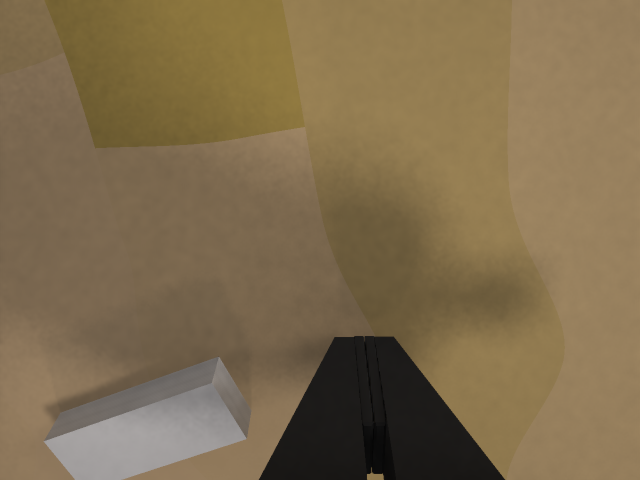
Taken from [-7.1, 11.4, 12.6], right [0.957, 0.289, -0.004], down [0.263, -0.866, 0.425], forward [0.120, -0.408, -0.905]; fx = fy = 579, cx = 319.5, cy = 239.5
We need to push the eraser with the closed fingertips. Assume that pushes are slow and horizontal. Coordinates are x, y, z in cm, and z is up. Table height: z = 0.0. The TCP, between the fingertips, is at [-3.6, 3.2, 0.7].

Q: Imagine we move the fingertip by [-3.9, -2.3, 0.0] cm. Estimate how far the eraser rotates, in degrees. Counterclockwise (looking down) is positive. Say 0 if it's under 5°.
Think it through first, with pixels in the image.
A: The push goes from [363, 358] to [193, 392].
In the image, it goes mostly left.
The center of mass is at [150, 425].
The push's line passes above the center of mass.
Pushing left, above the center of mass, turns it counterclockwise.
Answer: 6

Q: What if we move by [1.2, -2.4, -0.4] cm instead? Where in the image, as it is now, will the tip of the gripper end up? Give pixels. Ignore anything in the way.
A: [376, 426]
